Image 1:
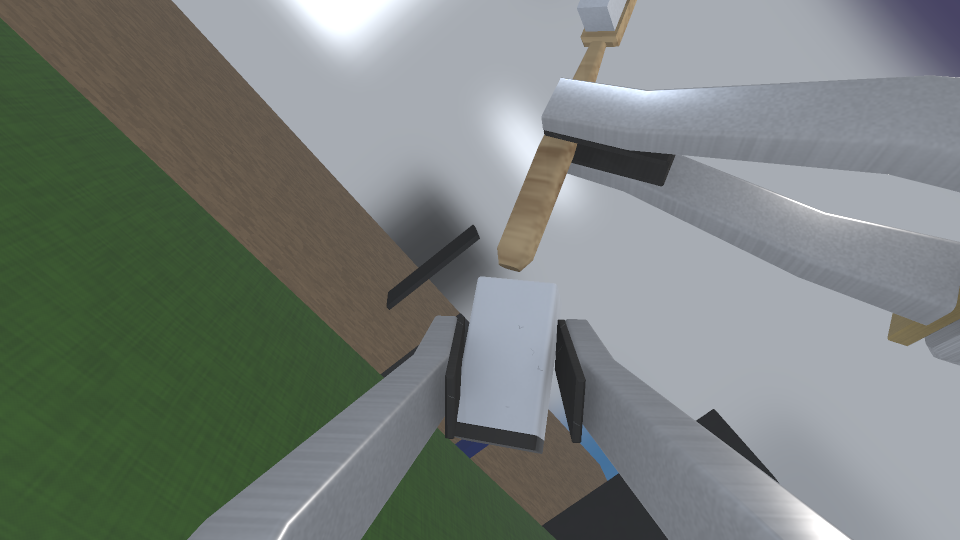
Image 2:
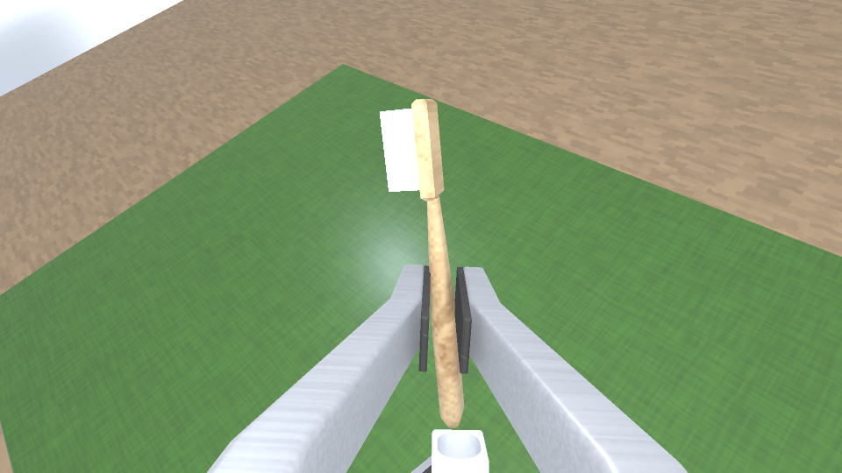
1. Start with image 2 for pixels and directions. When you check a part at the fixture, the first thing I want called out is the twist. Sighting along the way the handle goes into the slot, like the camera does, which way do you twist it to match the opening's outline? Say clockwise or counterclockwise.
counterclockwise
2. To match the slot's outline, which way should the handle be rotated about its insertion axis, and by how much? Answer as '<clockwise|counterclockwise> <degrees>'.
counterclockwise 14
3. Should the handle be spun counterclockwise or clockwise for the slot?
Counterclockwise
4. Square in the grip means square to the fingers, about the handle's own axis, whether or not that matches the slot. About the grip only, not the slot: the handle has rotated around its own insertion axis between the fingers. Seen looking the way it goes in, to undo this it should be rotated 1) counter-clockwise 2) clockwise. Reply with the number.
1
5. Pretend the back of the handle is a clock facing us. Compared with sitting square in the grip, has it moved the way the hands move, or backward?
It has moved the way the hands move, 14°.
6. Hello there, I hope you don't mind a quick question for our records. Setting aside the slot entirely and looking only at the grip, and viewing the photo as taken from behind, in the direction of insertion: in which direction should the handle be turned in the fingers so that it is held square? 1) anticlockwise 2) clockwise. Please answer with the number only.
1
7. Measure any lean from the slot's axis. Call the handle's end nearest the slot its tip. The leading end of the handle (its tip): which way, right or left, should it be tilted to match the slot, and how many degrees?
Left, 4°
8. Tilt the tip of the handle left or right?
Left
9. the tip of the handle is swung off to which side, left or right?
right
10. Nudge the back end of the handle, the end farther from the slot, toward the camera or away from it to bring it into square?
Away from it
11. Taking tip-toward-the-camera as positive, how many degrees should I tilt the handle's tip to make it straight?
13 degrees
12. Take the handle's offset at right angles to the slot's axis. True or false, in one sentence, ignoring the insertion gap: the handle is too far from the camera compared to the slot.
True, it is too far from the camera.
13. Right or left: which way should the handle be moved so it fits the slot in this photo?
right
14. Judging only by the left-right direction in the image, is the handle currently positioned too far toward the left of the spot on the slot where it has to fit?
Yes
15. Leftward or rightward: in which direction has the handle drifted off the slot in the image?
Leftward
